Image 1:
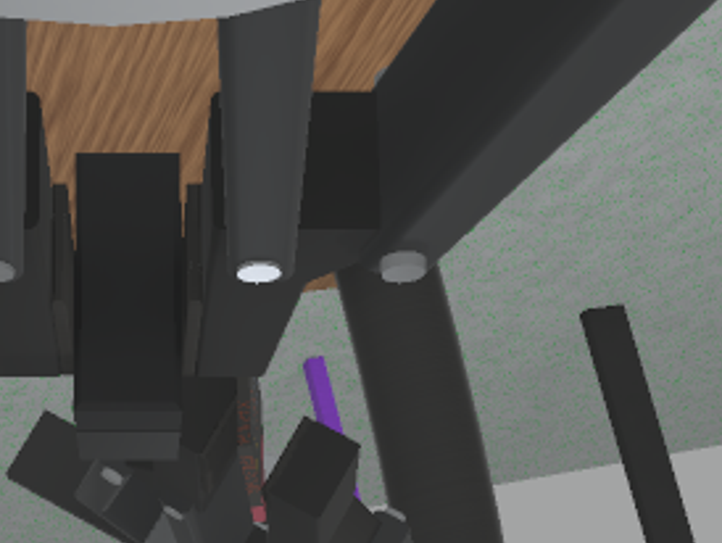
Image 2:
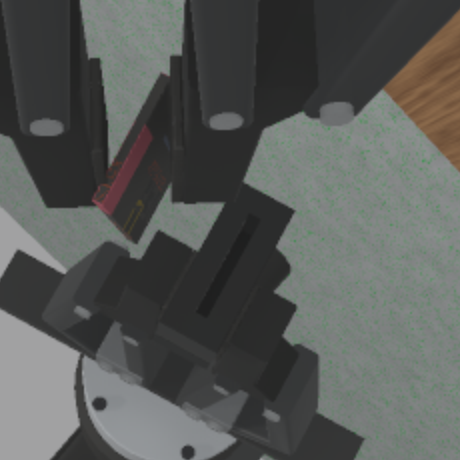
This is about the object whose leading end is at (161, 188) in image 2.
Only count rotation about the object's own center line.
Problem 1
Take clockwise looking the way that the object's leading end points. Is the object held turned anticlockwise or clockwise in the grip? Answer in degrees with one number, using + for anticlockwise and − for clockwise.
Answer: -31
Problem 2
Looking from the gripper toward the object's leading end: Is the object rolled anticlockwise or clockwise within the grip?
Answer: Clockwise
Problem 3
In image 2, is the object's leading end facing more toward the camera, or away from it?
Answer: Away
